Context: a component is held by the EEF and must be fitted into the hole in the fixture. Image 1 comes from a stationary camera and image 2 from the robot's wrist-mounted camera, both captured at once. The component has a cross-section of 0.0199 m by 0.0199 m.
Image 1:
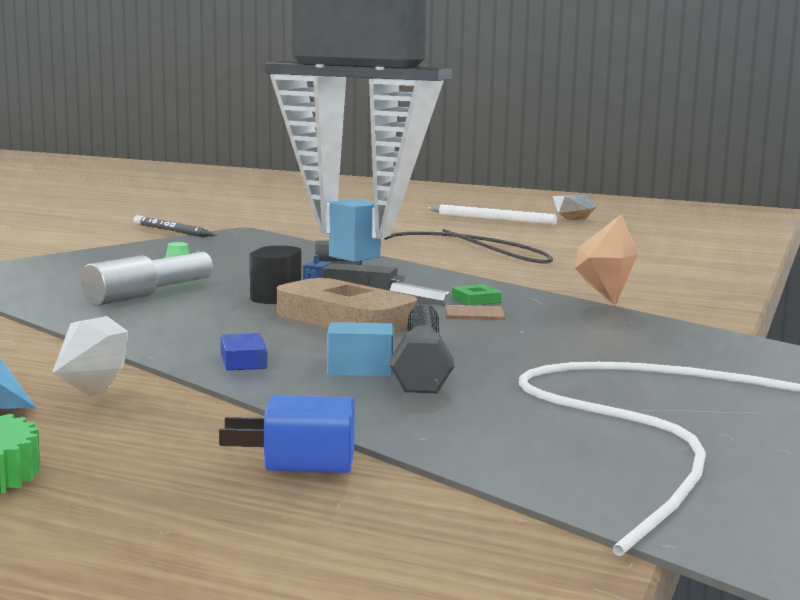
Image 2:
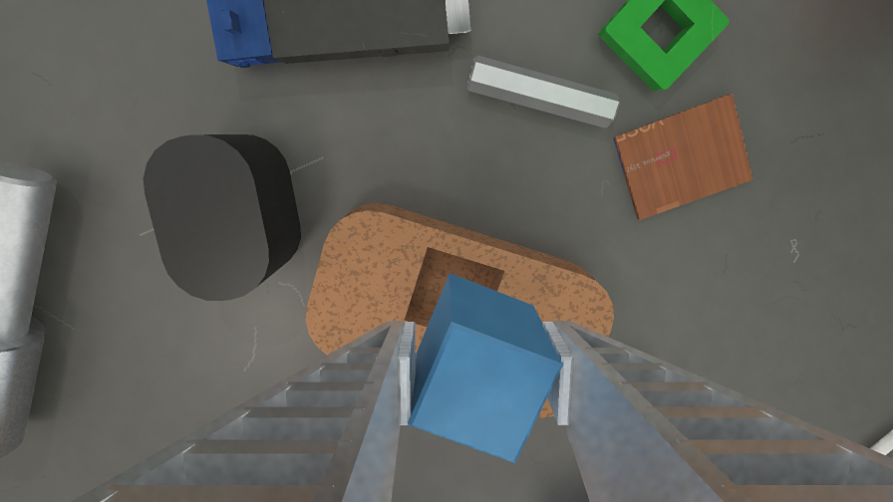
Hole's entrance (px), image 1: [348, 290]
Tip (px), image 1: [354, 257]
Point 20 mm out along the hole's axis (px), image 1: [348, 254]
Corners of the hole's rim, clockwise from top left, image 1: [321, 290], [346, 284], [374, 290], [349, 296]
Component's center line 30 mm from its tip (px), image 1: [355, 202]
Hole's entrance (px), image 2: [453, 295]
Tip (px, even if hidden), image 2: [474, 327]
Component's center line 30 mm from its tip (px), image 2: [484, 395]
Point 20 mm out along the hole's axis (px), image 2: [455, 324]
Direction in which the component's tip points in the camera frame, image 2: [0.00, -0.22, 0.98]
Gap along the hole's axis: 19 mm
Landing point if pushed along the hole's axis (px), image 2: [470, 300]
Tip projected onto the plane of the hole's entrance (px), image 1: [354, 291]

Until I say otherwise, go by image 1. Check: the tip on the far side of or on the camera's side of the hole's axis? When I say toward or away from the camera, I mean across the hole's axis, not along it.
Camera's side

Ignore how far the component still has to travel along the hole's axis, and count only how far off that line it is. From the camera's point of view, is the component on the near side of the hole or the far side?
The near side.

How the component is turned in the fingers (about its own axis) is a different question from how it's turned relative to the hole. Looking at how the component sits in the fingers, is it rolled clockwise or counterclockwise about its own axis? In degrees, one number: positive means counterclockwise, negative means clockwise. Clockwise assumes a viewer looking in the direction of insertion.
-22

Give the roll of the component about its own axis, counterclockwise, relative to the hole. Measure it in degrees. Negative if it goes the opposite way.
-4

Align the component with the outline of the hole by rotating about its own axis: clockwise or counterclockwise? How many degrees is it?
Counterclockwise, 4°

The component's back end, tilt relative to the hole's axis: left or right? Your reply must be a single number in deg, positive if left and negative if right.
0

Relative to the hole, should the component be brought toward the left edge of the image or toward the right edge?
It should be brought toward the left edge.

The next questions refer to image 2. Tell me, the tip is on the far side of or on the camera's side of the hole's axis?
Far side

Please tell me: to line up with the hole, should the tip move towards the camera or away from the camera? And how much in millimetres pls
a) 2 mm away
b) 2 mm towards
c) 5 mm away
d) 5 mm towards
b
